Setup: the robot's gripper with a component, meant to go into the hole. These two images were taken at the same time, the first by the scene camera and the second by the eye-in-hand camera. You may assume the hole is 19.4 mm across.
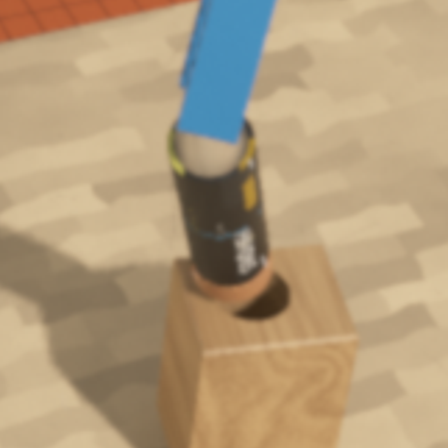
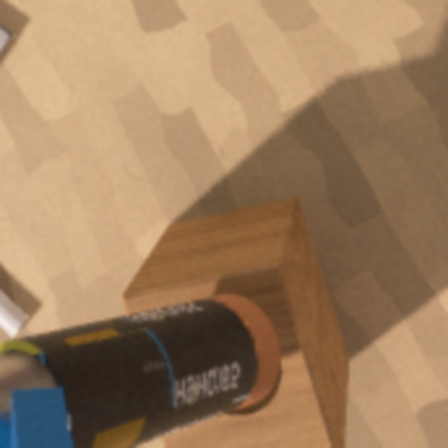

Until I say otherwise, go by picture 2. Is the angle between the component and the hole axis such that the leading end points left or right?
right
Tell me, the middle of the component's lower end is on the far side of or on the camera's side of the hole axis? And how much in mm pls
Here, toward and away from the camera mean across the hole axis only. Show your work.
Picture 2: leading end at x=237, y=347, hole at x=231, y=363
Picture 1: leading end at x=232, y=267, hole at x=251, y=292
Let g be the gap along the axis, d the offset away from picture 2's camera, and s the offset to the right in picture 2
s ≈ 0.3 mm
In picture 2 it looks -3.0 mm out along the axis: 0.38 g + 0.93 d = -3.0
In picture 1 it looks 5.1 mm out along the axis: 0.71 g - 0.18 d + 0.68 s = 5.1
Solving: g = 5.5 mm, d = -5.5 mm
So: camera's side, 5.5 mm
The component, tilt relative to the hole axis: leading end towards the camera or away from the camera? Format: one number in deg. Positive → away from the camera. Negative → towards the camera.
1
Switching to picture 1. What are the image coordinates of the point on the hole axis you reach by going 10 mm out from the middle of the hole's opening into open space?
x=255, y=262
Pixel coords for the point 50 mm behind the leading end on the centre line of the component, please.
x=216, y=174
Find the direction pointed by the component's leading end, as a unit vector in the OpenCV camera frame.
[0.10, 0.45, 0.89]
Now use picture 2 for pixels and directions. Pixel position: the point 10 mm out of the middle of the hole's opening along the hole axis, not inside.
x=224, y=383
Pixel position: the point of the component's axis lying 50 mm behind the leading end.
x=80, y=392
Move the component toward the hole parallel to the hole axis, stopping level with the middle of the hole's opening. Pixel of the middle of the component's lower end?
x=240, y=336
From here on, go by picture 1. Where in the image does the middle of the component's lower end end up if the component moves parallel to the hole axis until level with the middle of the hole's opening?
x=230, y=284
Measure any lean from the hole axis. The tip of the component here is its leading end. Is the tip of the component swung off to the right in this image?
Yes.
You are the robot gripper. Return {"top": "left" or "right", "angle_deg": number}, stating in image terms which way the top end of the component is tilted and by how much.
{"top": "left", "angle_deg": 7}
